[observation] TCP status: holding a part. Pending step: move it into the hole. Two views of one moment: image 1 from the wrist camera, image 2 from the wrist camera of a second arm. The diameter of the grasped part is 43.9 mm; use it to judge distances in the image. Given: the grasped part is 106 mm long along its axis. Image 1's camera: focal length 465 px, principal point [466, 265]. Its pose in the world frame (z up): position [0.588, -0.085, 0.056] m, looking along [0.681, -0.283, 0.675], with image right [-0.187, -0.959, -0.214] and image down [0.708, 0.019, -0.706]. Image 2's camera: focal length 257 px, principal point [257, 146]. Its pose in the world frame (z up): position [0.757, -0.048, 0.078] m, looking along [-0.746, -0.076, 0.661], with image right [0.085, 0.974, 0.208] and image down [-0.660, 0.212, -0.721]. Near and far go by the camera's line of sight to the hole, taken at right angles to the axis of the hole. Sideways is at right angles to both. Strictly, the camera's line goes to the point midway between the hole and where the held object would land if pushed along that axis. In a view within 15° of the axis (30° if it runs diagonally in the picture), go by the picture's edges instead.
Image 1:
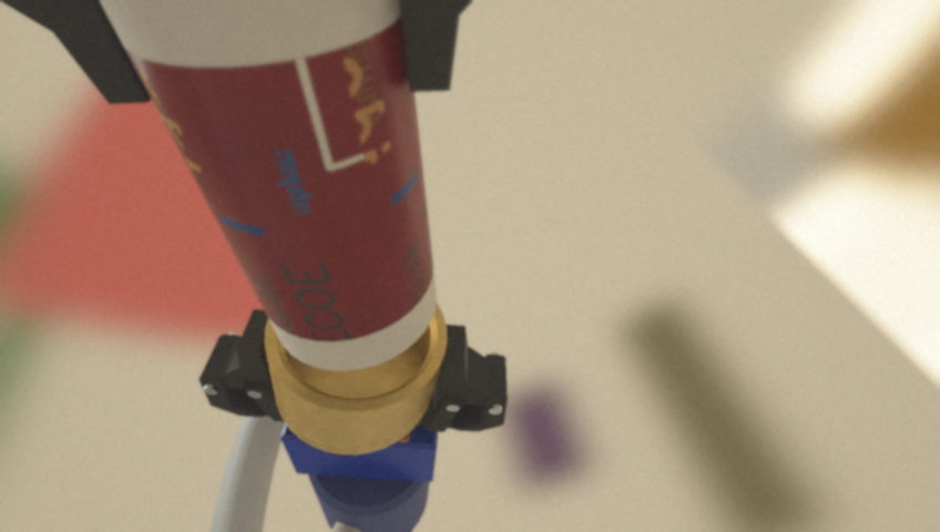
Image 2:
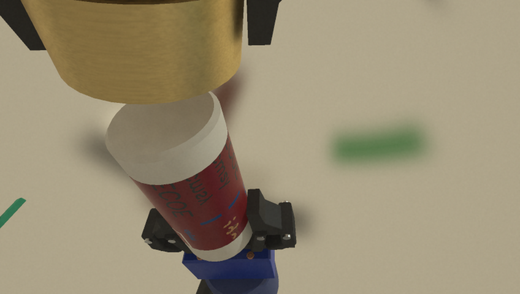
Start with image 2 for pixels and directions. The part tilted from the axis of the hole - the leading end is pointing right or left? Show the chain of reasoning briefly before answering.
Leading end at [161, 114]
50 mm back along its center line: [200, 188]
If it were straight, that would be at [178, 190]
The difference has a component of 21.5 px right
At about 2.03 px/mm, that's 21.5 / 2.03 = 10.6 mm
Its tail end leans asin(10.6 / 50) = 12° that way, so its leading end points left
Answer: left
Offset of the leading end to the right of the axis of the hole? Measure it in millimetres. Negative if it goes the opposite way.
-2.6
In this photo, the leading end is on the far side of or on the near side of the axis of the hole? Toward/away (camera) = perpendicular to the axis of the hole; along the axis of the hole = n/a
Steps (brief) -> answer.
Image 2: leading end at [161, 114], hole at [156, 52]
Image 1: leading end at [358, 306], hole at [360, 328]
Let g be the gap along the axis, d the offset away from image 2's camera, and s the offset to the right in image 2
s ≈ -2.6 mm
In image 2 it looks 21.6 mm out along the axis: 0.9 g - 0.44 d - 0.01 s = 21.6
In image 1 it looks 6.1 mm out along the axis: 0.58 g + 0.73 d + 0.37 s = 6.1
Solving: g = 20.7 mm, d = -6.7 mm
Answer: near side
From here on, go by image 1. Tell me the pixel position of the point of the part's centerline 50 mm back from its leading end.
[311, 148]
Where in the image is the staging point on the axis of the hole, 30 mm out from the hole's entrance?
[363, 264]
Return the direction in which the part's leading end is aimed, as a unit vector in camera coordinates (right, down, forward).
[0.03, 0.70, 0.71]
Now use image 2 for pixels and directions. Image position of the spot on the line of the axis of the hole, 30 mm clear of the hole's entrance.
[170, 120]
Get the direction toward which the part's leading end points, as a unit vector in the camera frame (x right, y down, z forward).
[-0.13, -0.68, -0.73]
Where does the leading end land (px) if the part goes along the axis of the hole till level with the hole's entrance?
[150, 63]
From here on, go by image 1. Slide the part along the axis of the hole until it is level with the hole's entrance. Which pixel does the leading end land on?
[356, 347]
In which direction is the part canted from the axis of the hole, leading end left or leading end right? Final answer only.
right
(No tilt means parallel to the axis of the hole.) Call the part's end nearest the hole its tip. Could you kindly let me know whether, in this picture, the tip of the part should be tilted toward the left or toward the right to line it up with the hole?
The tip should be tilted toward the left.
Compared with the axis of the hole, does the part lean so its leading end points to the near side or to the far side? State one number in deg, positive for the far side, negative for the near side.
-2
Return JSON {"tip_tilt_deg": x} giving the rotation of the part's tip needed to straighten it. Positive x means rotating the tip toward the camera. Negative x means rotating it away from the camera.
{"tip_tilt_deg": -2}
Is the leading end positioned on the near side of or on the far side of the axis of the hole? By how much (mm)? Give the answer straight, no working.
near side, 7.2 mm
